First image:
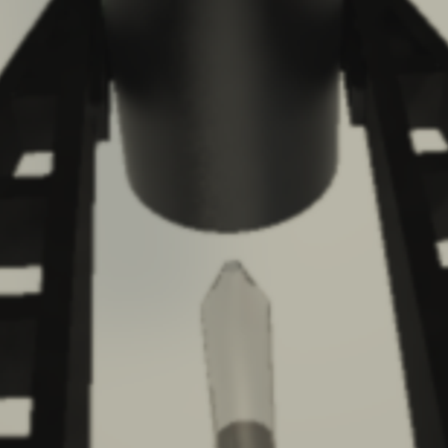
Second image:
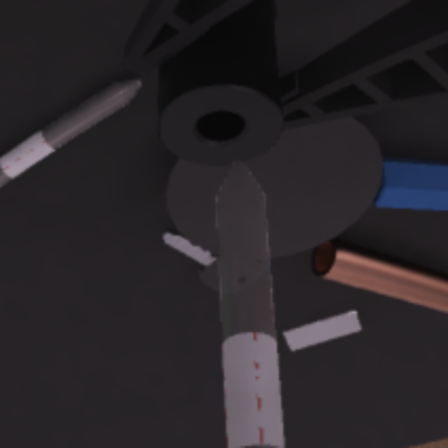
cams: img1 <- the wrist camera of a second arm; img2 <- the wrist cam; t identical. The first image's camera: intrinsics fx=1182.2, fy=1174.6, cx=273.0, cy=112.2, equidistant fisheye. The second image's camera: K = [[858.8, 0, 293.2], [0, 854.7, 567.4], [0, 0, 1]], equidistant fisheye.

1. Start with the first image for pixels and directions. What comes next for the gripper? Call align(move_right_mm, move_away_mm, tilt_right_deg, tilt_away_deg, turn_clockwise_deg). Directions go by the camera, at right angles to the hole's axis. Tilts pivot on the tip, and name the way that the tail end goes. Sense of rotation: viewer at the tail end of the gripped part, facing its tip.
align(0.7, 4.5, 0, 0, 0)
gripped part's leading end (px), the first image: (232, 266)
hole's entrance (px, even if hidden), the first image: (231, 159)
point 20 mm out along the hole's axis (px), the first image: (239, 283)
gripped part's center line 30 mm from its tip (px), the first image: (243, 420)
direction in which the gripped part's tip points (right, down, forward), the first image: [-0.02, -0.76, -0.64]
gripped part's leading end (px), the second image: (238, 164)
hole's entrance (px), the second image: (220, 129)
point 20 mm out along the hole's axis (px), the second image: (224, 214)
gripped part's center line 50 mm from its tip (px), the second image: (254, 430)
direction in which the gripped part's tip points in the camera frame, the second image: [-0.07, -0.97, 0.21]
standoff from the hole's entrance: 11.9 mm
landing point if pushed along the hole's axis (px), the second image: (235, 115)
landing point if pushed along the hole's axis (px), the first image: (227, 189)
